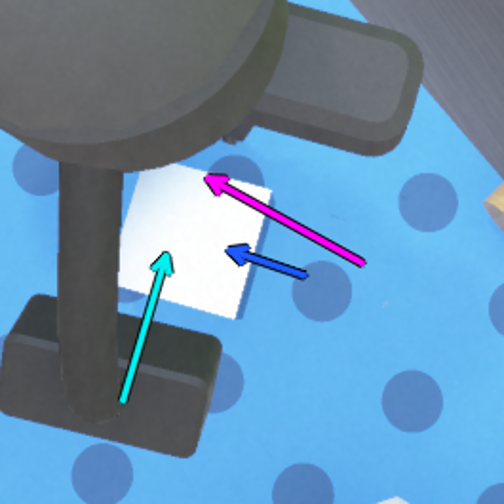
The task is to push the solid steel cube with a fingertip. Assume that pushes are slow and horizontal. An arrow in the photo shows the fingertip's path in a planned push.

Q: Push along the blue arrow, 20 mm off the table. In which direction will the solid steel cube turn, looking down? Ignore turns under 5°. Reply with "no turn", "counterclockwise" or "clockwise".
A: no turn
